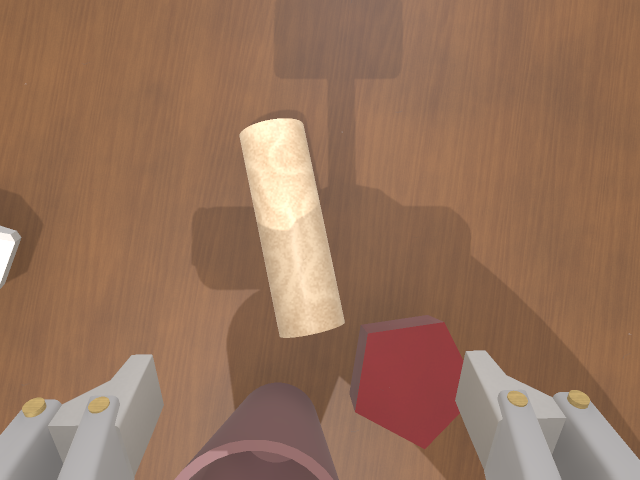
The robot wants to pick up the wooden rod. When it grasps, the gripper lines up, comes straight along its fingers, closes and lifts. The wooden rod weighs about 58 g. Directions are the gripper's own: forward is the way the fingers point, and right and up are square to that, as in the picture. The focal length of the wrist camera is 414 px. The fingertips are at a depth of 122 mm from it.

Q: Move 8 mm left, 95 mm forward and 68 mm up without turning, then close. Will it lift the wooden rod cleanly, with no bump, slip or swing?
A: No

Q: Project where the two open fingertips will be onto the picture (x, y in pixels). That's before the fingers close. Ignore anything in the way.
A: [184, 93] and [394, 93]

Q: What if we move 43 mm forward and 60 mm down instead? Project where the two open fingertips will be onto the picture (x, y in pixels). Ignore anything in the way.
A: [211, 408] and [408, 405]

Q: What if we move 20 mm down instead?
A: [169, 427] and [450, 422]

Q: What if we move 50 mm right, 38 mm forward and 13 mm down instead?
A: [324, 330] and [548, 328]
